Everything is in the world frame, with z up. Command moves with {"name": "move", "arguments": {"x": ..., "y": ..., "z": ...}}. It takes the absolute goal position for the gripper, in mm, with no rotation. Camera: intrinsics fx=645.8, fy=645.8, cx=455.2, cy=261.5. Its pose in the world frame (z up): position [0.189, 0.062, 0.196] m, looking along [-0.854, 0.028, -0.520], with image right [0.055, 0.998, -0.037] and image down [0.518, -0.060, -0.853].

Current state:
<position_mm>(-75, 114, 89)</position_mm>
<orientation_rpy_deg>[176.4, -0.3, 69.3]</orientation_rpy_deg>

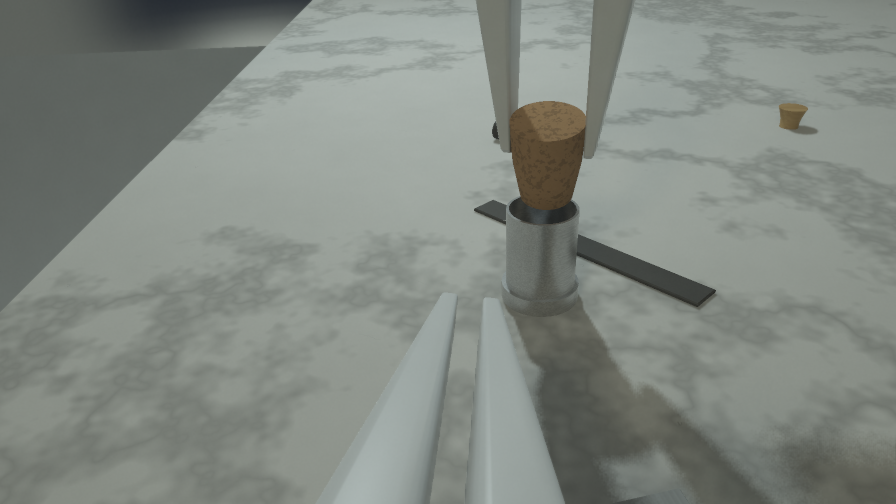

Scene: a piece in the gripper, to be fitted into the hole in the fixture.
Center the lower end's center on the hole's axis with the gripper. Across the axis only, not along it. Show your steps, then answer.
Now at (-75, 114, 89)
Move by (4, -2, 0)
x: -75 + 4 = -71
y: 114 - 2 = 112
z: 89 + 0 = 89
Final answer: {"name": "move", "arguments": {"x": -71, "y": 112, "z": 89}}
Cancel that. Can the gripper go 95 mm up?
{"name": "move", "arguments": {"x": -75, "y": 114, "z": 184}}
